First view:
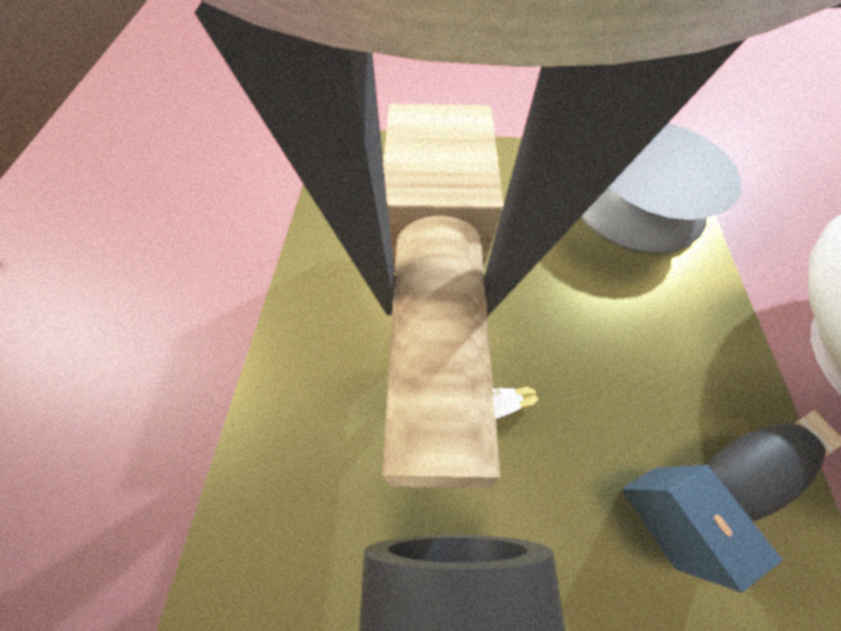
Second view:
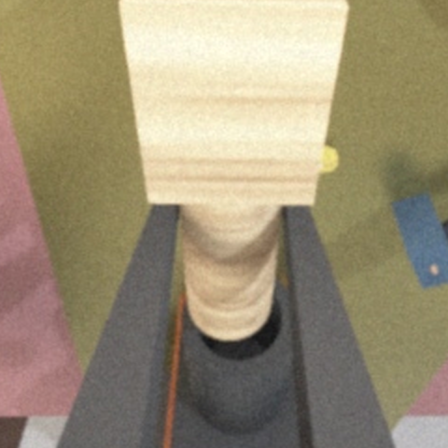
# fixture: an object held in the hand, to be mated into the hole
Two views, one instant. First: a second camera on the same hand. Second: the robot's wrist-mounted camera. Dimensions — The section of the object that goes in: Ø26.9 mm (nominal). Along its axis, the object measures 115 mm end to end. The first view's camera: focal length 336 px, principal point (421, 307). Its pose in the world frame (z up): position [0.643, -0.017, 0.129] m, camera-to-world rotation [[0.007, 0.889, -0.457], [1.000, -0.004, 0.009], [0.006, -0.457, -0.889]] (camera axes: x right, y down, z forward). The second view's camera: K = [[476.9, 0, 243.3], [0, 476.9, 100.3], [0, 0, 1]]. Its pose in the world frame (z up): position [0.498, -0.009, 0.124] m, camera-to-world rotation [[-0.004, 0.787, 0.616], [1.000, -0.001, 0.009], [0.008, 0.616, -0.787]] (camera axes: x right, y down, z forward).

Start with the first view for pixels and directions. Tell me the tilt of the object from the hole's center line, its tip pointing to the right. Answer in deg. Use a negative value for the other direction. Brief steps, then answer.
Tip at (440, 486)
50 mm back along its center line: (438, 295)
If it were straight, that would be at (435, 295)
The difference has a component of 3.8 px to the right
At about 3.38 px/mm, that's 3.8 / 3.38 = 1.1 mm
Its tail end leans asin(1.1 / 50) = 1° that way, so its tip points to the left
=> -1
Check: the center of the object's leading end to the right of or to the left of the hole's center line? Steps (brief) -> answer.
Tip at (440, 486), hole at (456, 547)
Gap along the axis ≈ 11.7 mm
Pushed straight in, it lands at (442, 548)
Its miss has a component of 13.7 px to the left
Scale that way ≈ 4.69 px/mm
Offset = 13.7 / 4.69 = 2.9 mm
=> left
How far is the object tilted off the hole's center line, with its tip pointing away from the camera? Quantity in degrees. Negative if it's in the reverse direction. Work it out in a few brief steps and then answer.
Tip at (440, 486)
50 mm back along its center line: (438, 295)
If it were straight, that would be at (435, 295)
The difference has a component of 0.1 px further from the camera
At about 1.65 px/mm, that's 0.1 / 1.65 = 0.1 mm
Its tail end leans asin(0.1 / 50) = 0° that way
=> 0
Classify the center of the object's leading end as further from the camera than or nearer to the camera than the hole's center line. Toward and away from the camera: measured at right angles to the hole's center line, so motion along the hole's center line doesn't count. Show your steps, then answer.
The first view: tip at (440, 486), hole at (456, 547)
The second view: tip at (229, 301), hole at (238, 315)
Let g be the gap along the axis, d the offset away from the first view's camera, and s the offset to the right in the first view
s ≈ -2.9 mm
In the first view it looks 11.3 mm out along the axis: 0.99 g + 0.15 d = 11.3
In the second view it looks 4.4 mm out along the axis: 0.46 g + 0.88 d - 0.07 s = 4.4
Solving: g = 11.6 mm, d = -1.3 mm
=> nearer
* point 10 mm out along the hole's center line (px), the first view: (454, 494)
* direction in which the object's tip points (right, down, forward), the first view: [-0.02, 0.89, -0.46]
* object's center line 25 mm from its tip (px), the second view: (230, 255)
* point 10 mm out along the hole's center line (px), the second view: (238, 300)
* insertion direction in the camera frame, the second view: [0.00, 0.79, 0.62]
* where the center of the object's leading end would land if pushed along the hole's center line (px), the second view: (230, 319)
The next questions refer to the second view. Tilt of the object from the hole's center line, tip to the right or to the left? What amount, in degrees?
1° left
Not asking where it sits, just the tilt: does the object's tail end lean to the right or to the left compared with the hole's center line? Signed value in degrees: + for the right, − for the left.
1
